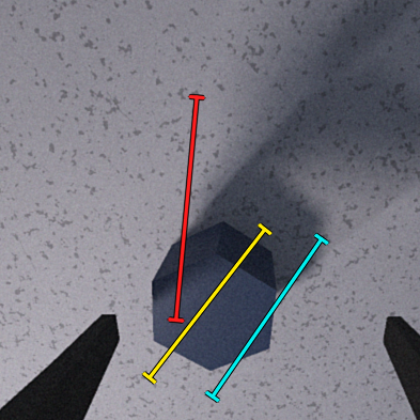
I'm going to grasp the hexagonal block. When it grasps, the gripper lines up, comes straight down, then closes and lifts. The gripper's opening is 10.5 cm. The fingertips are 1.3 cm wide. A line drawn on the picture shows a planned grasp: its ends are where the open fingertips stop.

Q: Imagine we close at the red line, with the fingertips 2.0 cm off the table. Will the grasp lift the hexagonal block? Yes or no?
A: No
